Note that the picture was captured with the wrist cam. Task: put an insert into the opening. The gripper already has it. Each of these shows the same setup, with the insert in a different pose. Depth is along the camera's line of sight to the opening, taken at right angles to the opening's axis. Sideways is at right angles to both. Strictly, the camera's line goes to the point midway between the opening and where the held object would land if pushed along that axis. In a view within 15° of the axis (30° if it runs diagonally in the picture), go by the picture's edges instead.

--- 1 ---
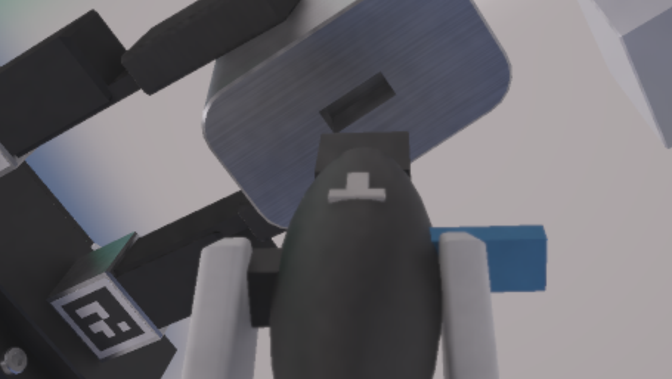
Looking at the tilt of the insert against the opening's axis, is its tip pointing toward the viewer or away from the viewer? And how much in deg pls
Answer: toward, 2°

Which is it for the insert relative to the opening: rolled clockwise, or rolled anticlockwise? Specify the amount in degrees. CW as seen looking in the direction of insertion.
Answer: clockwise, 31°

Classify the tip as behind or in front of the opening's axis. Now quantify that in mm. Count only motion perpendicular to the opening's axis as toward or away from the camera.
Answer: in front, 2 mm
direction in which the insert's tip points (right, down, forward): [0.00, -0.33, 0.94]

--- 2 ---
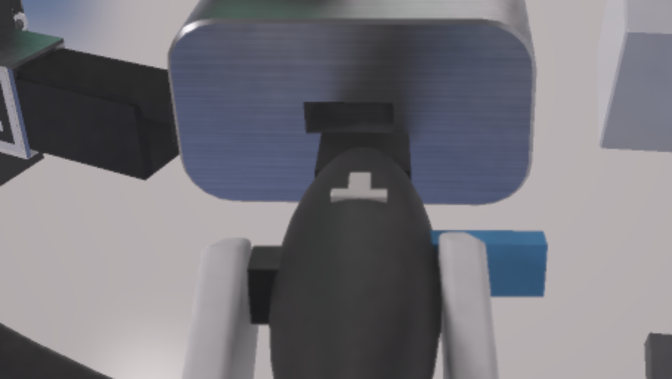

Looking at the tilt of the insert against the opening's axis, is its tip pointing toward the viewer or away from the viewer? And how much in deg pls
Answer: away, 7°

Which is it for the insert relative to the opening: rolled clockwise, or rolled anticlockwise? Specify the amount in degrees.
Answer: clockwise, 2°

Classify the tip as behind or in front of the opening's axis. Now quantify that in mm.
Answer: behind, 2 mm
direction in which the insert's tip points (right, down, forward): [0.00, -0.33, 0.94]

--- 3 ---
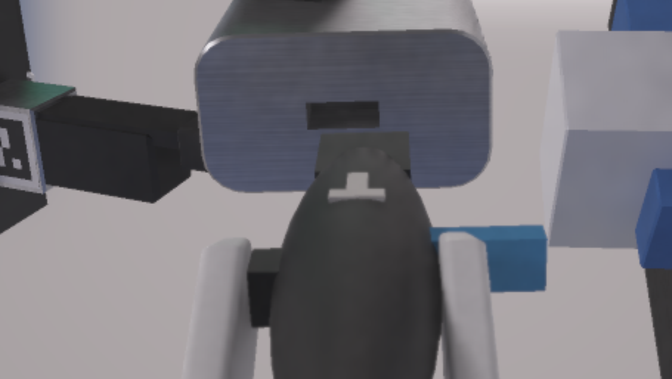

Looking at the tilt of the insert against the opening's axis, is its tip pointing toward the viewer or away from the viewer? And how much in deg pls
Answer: 0°

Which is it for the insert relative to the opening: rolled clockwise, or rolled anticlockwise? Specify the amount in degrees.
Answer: 0°

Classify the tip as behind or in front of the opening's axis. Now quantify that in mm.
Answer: in front, 6 mm
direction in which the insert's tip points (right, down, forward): [0.00, -0.33, 0.94]

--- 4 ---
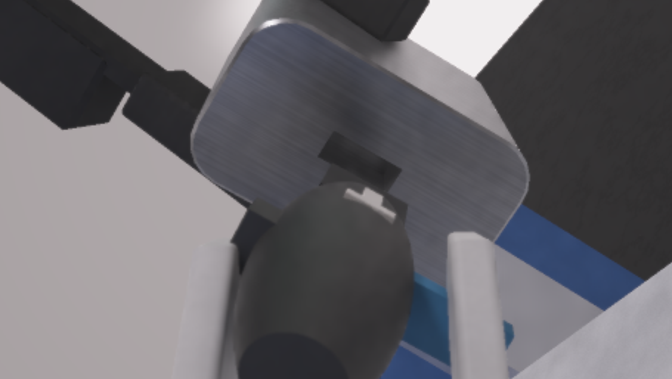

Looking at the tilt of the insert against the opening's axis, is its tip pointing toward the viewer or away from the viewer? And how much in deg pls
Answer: away, 8°

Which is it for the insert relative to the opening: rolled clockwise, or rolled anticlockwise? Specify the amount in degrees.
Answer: anticlockwise, 3°

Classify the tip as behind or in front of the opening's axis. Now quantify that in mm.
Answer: 0 mm
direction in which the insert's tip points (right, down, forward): [0.06, -0.11, 0.99]

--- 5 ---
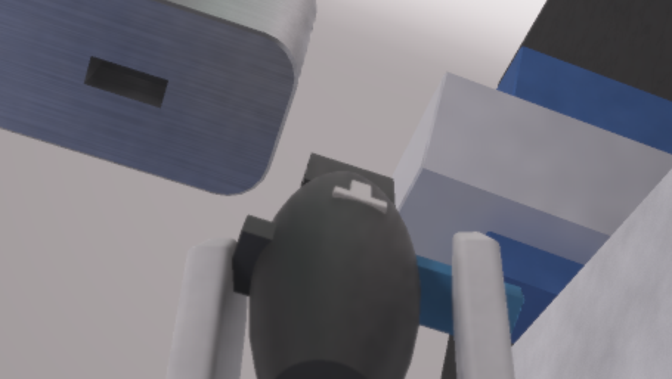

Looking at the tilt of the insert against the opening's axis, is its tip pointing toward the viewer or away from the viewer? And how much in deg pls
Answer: away, 8°

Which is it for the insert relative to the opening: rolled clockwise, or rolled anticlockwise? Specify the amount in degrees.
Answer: 0°
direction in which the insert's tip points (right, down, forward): [-0.01, -0.19, 0.98]

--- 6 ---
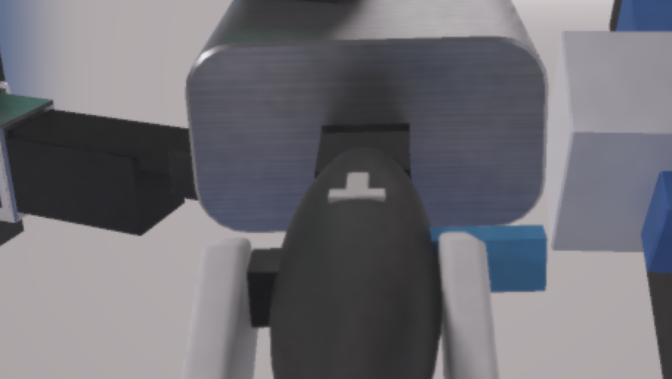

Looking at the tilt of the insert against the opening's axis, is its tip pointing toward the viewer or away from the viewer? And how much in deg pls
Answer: 0°

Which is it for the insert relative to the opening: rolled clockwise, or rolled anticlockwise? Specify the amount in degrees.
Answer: 0°

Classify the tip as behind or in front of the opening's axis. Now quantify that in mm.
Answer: 0 mm
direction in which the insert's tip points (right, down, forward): [0.00, -0.33, 0.94]

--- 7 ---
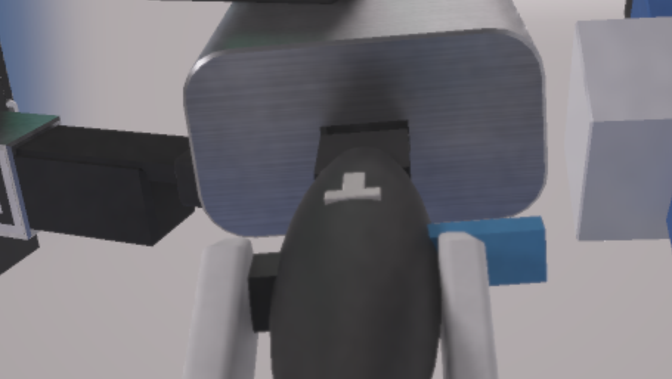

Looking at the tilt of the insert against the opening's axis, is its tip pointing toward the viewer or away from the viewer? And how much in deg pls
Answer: 0°

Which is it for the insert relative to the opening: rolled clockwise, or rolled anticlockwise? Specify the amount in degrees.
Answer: 0°

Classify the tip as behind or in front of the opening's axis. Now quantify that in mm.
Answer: 0 mm
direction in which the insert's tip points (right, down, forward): [0.00, -0.33, 0.94]

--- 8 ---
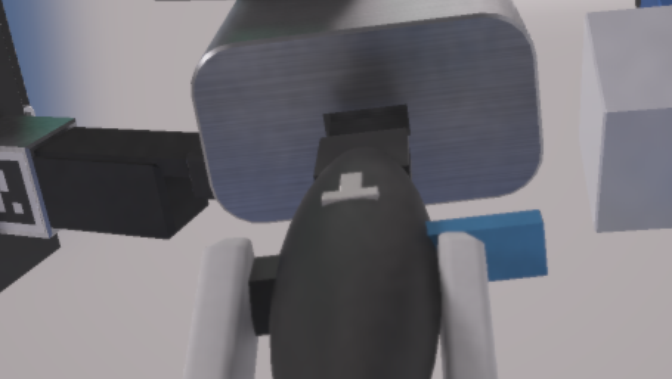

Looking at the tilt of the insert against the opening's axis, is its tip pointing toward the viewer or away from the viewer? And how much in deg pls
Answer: 0°

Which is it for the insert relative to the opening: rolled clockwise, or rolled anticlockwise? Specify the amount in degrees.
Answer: 0°

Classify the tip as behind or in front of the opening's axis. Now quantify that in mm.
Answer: 0 mm
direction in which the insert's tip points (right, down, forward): [0.00, -0.33, 0.94]
